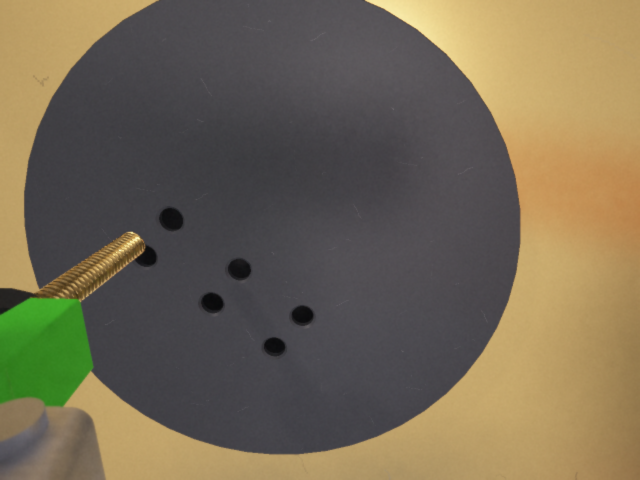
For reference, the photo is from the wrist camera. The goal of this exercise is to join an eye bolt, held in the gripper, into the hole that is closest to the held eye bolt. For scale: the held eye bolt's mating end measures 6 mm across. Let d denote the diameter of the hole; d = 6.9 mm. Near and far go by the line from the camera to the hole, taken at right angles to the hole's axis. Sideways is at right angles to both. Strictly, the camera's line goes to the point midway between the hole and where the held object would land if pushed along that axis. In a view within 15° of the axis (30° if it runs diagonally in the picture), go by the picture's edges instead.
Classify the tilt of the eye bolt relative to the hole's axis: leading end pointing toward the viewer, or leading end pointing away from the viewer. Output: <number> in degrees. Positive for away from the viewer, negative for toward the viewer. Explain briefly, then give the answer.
If it were straight, the eye bolt would be seen about 33° from end-on
It's seen about 45° from end-on
Its back end leans 45 - 33 = 12° away from the viewer, so its leading end points toward the viewer
=> -12

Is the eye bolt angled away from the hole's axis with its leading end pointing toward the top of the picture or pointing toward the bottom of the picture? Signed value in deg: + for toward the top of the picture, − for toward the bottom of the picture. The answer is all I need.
4

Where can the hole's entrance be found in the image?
(170, 220)

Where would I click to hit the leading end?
(134, 242)

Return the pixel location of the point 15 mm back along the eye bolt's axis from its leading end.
(86, 277)

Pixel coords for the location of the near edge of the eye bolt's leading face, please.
(142, 238)

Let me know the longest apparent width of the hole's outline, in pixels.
25

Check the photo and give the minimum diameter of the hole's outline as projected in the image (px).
22

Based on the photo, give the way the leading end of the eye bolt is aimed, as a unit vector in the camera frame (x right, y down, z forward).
[0.17, -0.44, 0.88]

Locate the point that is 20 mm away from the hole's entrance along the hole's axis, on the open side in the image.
(134, 241)

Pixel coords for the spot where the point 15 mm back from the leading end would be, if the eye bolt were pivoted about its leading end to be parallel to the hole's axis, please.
(94, 266)

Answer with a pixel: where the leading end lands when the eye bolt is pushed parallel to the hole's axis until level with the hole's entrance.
(170, 221)
